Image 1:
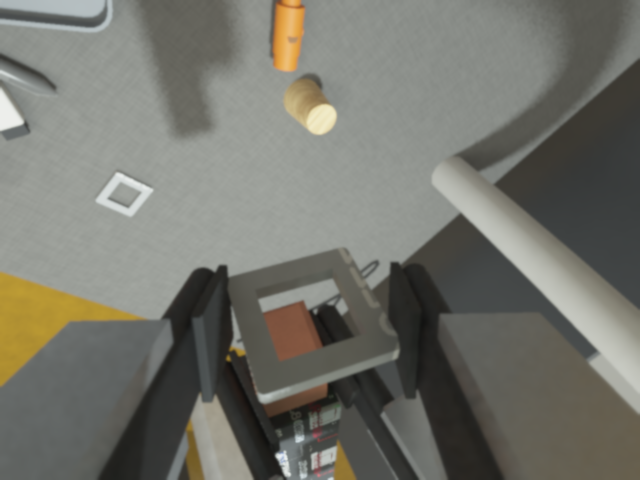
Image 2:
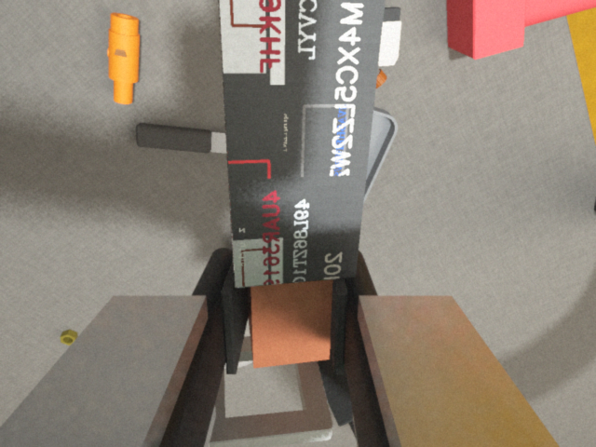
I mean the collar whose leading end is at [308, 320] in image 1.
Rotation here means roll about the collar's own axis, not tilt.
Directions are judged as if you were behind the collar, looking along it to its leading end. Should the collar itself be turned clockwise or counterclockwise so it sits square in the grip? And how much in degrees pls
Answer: clockwise, 20 degrees
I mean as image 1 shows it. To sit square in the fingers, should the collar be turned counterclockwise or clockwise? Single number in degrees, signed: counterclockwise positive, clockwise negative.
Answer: -20
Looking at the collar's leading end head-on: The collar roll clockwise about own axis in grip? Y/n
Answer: yes
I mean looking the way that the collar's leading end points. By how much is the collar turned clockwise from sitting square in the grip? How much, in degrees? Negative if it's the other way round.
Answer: -20
